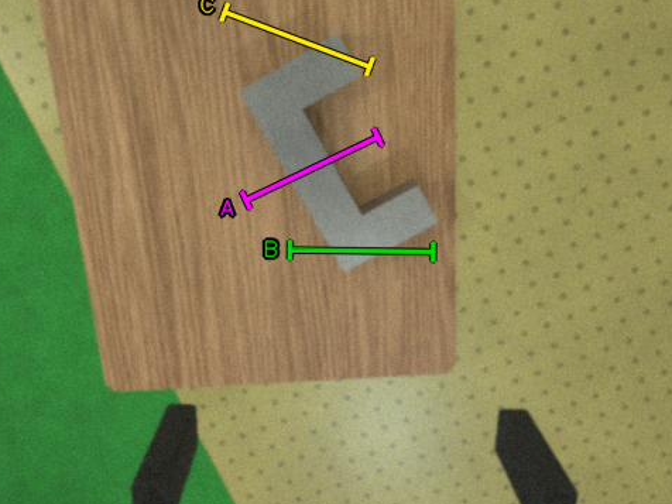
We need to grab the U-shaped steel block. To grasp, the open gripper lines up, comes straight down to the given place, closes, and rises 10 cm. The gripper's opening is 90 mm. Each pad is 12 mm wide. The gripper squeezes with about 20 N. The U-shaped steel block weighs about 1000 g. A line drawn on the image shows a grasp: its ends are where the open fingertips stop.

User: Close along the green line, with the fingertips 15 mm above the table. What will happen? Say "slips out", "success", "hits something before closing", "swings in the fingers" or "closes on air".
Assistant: slips out
